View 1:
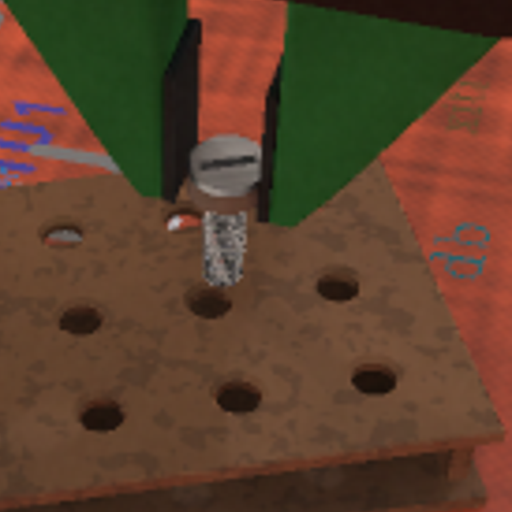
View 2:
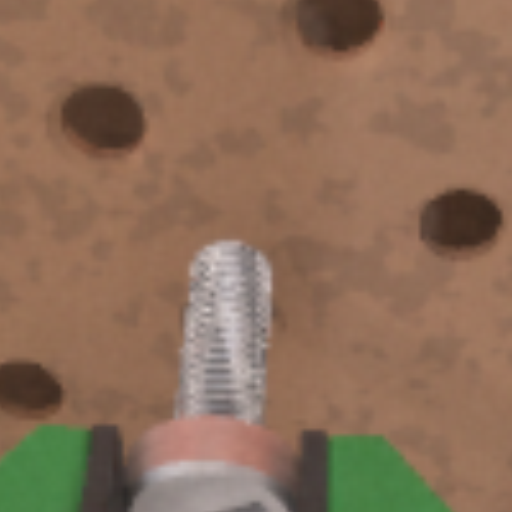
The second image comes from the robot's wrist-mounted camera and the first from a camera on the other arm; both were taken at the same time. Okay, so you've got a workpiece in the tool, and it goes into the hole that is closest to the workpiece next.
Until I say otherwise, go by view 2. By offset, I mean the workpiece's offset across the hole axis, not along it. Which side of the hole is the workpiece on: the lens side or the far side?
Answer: the lens side
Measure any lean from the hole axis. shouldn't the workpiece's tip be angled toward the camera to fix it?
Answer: no
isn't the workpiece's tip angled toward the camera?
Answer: yes
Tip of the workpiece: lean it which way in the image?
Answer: Right
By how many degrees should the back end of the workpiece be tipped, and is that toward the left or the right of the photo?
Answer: 4°, toward the left.
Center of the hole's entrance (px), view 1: (210, 299)
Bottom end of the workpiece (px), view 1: (222, 272)
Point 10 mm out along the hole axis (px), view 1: (212, 248)
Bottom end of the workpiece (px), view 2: (231, 268)
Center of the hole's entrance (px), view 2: (231, 323)
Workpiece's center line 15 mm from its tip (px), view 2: (219, 417)
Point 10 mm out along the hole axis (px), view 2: (217, 404)
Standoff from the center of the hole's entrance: 0.5 mm
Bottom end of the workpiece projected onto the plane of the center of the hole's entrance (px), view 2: (232, 263)
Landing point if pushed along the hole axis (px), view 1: (222, 275)
